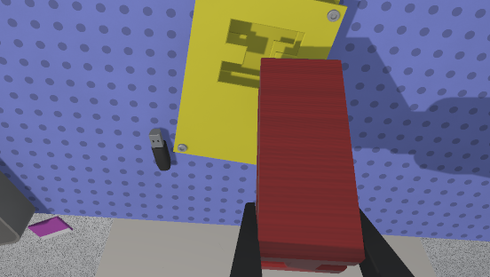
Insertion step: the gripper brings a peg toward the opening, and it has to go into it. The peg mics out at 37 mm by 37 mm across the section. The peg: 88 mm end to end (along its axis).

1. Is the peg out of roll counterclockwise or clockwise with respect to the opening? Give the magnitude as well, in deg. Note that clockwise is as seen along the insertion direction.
12° counterclockwise

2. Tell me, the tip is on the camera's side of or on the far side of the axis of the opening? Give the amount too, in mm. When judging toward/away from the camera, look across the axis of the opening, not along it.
4.7 mm to the far side

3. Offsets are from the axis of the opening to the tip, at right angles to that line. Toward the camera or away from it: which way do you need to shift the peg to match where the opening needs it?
Toward

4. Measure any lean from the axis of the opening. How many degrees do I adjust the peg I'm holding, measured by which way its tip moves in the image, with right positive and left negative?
-7°

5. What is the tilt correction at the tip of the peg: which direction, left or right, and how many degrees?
Left, 7°

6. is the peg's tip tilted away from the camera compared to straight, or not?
no

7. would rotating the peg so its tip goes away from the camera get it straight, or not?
yes
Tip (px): [295, 79]
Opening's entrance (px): [259, 59]
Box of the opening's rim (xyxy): [219, 19, 302, 93]
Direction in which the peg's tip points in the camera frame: [0.06, -0.86, 0.51]
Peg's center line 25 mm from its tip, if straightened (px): [302, 108]
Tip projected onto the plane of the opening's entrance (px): [291, 61]
